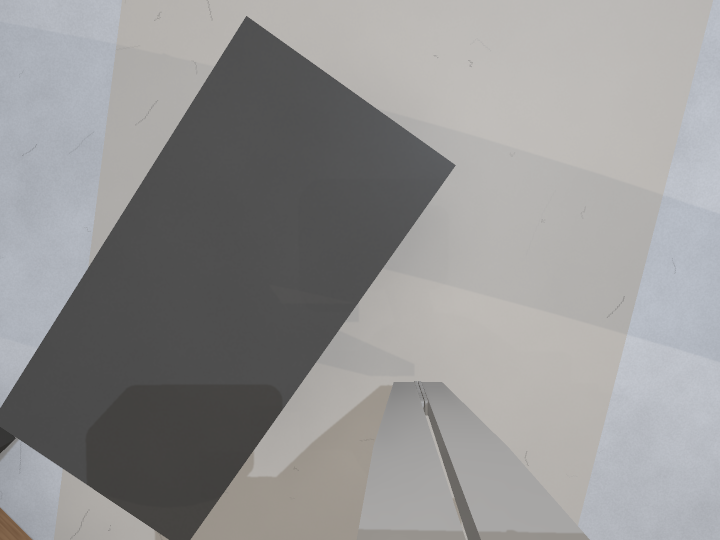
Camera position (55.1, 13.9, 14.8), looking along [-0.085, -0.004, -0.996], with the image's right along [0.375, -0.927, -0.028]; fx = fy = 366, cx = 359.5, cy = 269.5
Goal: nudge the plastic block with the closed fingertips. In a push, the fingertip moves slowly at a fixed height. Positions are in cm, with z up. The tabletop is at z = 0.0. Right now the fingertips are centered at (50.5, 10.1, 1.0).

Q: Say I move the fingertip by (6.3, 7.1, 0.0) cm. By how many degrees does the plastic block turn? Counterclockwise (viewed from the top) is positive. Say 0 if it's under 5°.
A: 41
